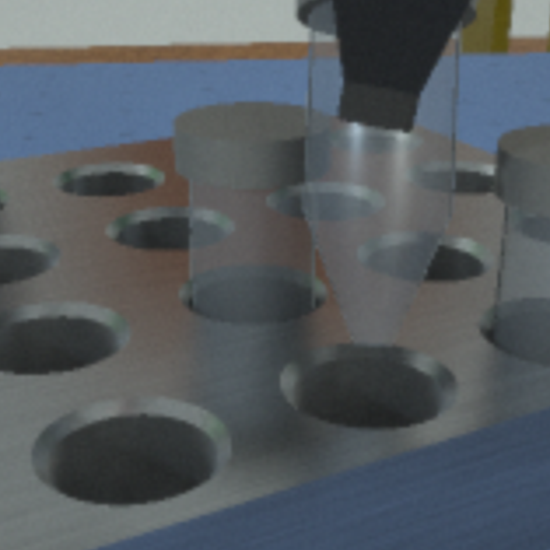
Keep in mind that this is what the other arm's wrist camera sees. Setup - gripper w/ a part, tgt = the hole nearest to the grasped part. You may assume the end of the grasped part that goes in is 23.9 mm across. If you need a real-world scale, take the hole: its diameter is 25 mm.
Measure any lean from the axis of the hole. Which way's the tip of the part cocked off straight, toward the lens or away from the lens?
Toward
